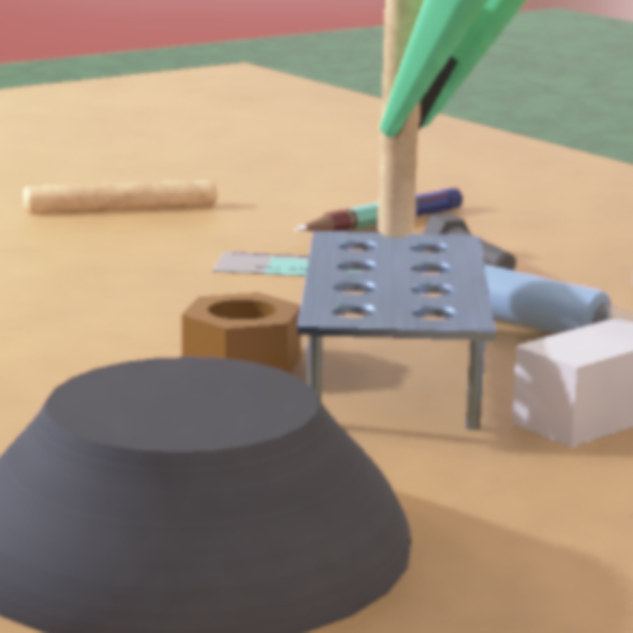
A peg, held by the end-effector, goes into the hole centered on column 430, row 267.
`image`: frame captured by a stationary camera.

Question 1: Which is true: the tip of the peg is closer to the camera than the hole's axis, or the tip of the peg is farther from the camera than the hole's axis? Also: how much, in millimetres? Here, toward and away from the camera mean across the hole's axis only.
Unclear from this view: probably between 18.0 mm closer and 6.0 mm closer. I'd look again from closer, or from another side.
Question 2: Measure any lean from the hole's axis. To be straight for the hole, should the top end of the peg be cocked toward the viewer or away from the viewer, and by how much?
Away from the viewer, 9°
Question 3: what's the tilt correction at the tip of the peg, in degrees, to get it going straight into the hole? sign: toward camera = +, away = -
+9°
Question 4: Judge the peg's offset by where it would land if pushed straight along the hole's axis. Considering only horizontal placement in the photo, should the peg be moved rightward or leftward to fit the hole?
It should be moved rightward.
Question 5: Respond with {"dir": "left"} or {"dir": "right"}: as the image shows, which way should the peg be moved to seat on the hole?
{"dir": "right"}
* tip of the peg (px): (395, 234)
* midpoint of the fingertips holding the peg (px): (403, 129)
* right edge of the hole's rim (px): (449, 268)
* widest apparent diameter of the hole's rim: 39 px
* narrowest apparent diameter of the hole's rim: 11 px
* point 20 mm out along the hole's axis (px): (432, 212)
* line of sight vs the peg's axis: 66°
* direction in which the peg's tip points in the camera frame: [-0.03, 0.87, 0.50]
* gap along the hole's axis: 14.3 mm
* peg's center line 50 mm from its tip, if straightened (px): (400, 91)
